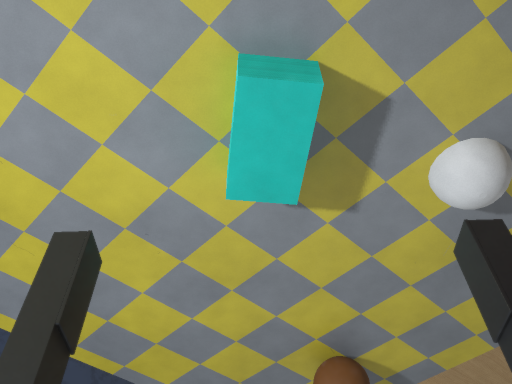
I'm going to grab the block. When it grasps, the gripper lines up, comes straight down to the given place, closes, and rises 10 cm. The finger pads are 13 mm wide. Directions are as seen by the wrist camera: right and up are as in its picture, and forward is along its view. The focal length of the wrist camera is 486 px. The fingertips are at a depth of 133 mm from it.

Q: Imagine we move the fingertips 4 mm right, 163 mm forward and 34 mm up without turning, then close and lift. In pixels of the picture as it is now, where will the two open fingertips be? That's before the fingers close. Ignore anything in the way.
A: (190, 160) and (353, 155)

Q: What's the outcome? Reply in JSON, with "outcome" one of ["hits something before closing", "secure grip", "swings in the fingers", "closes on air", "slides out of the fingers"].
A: {"outcome": "closes on air"}

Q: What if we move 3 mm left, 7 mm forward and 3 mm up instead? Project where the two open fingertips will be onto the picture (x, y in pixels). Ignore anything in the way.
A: (95, 234) and (438, 224)

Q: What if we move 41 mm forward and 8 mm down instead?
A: (134, 254) and (410, 246)

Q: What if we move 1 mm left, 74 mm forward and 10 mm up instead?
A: (151, 203) and (384, 196)

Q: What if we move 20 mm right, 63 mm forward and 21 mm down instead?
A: (198, 280) and (443, 273)
